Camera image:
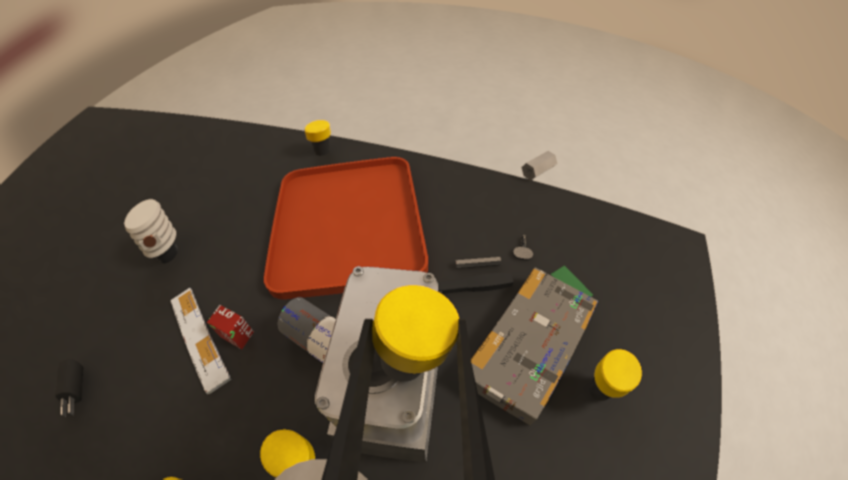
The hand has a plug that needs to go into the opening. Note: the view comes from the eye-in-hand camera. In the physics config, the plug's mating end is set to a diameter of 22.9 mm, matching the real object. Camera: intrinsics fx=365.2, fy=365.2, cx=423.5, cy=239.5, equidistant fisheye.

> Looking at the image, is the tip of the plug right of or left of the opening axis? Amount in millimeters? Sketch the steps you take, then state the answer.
Tip at (402,361), opening at (372,363)
Gap along the axis ≈ 2.3 mm
Pushed straight in, it lands at (403,363)
Its miss has a component of 29.3 px right
Scale that way ≈ 2.16 px/mm
Offset = 29.3 / 2.16 = 13.6 mm
So: 13.6 mm right
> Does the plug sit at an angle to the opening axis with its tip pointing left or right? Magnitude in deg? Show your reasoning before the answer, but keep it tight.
Tip at (402,361)
30 mm back along its center line: (414,330)
If it were straight, that would be at (397,330)
The difference has a component of 16.0 px right
At about 2.59 px/mm, that's 16.0 / 2.59 = 6.2 mm
Its rear end leans asin(6.2 / 30) = 12° that way, so its tip points left
So: 12° left
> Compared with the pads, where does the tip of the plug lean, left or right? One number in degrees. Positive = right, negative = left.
-12
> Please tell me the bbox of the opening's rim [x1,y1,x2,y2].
[348, 341, 398, 387]
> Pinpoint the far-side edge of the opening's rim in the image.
(367,341)
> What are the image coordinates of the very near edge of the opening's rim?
(378,386)
